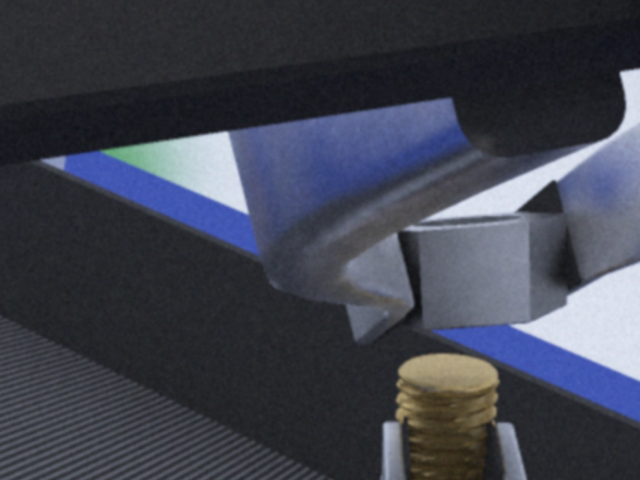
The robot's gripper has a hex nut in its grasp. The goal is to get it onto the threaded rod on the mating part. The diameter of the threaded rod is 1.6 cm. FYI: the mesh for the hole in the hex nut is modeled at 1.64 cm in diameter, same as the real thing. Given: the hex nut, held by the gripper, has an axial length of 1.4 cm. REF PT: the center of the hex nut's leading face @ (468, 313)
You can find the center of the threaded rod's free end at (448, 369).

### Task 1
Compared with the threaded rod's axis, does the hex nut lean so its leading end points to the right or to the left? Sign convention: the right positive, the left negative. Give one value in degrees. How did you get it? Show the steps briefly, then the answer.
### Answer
Leading end at (468, 313)
10 mm back along its center line: (466, 245)
If it were straight, that would be at (472, 247)
The difference has a component of 6.5 px to the left
At about 6.8 px/mm, that's 6.5 / 6.8 = 1.0 mm
Its rear end leans asin(1.0 / 10) = 6° that way, so its leading end points to the right
Final answer: 6
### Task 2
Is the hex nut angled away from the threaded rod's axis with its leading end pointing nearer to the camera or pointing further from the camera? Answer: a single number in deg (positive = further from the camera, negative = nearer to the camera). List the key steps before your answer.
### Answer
If it were straight, the hex nut would be seen about 74° from end-on
It's seen about 81° from end-on
Its rear end leans 81 - 74 = 7° further from the camera, so its leading end points nearer to the camera
Final answer: -7
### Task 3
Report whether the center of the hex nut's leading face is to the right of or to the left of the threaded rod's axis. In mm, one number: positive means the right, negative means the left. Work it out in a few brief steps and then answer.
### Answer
Leading end at (468, 313), threaded rod at (448, 369)
Gap along the axis ≈ 8.5 mm
Pushed straight on, it lands at (465, 366)
Its miss has a component of 17.1 px to the right
Scale that way ≈ 6.46 px/mm
Offset = 17.1 / 6.46 = 2.6 mm
Final answer: 2.6
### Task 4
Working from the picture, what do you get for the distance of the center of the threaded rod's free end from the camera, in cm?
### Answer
14.7 cm
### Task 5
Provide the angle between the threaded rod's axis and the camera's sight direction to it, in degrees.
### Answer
70°
